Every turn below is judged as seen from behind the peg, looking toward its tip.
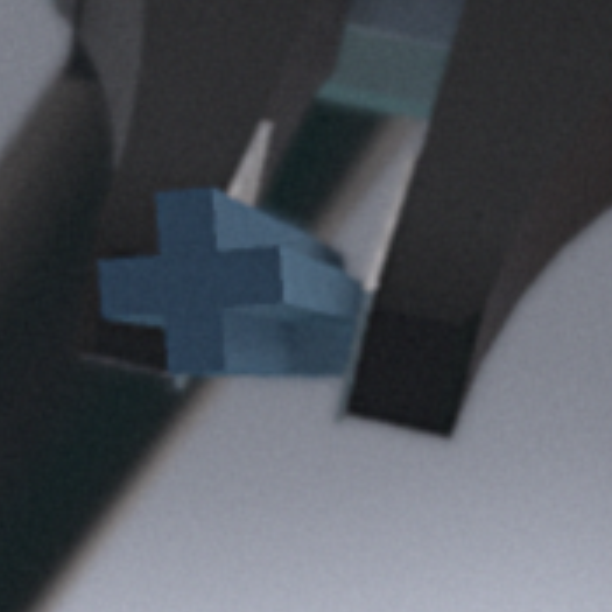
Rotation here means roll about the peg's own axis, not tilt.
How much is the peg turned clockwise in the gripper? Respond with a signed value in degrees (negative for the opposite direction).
17
